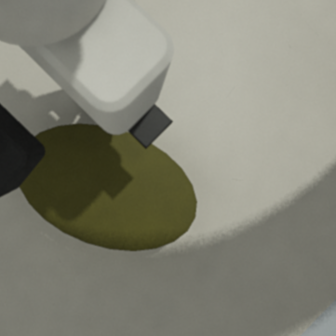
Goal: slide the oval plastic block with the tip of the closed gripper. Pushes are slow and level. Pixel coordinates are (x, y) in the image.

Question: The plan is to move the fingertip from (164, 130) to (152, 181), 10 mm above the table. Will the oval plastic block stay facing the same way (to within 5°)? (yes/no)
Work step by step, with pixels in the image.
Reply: In the image, it goes mostly down.
The center of mass is at (107, 185).
The push's line passes right of the center of mass.
Pushing down, right of the center of mass, turns it clockwise.
Answer: no
